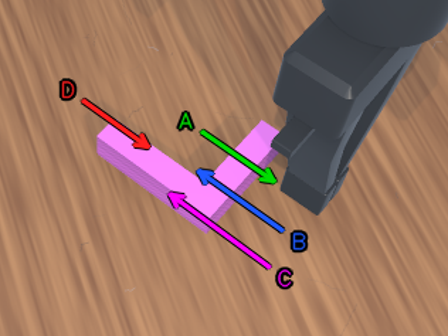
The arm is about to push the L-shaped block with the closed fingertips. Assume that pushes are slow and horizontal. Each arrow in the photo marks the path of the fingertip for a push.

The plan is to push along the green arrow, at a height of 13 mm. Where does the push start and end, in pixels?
From (202, 132) to (273, 181)

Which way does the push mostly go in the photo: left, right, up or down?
right

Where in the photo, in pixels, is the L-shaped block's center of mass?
(193, 172)

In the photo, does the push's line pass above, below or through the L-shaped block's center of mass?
Above it

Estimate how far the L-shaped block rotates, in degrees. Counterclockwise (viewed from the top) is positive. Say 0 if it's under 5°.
-23
